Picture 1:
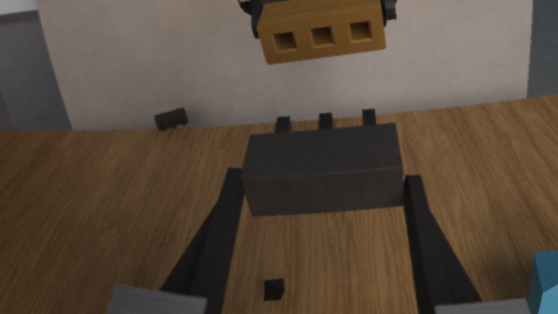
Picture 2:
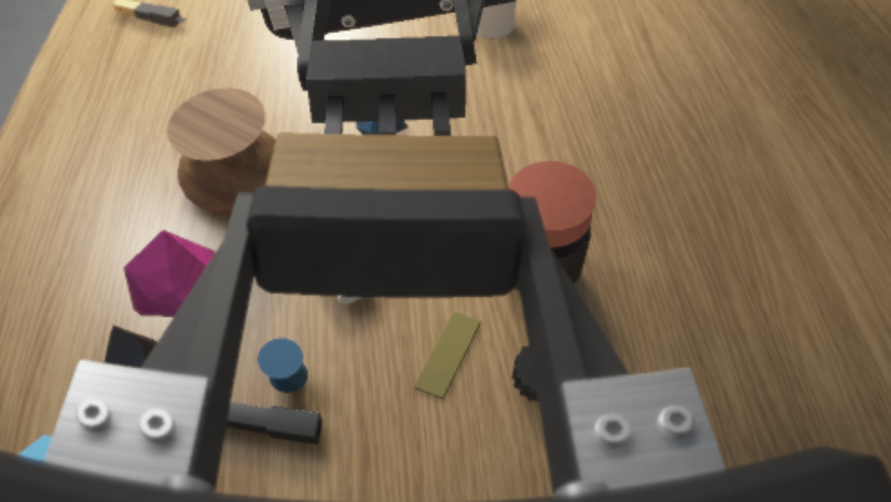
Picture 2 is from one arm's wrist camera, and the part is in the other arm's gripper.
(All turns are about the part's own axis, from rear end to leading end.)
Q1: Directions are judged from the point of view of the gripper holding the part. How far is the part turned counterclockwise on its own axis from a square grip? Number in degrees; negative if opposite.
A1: 9
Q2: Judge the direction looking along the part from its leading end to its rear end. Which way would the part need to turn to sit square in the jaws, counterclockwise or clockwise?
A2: counterclockwise
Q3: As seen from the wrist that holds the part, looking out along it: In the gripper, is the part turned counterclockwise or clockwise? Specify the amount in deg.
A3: counterclockwise, 9 degrees
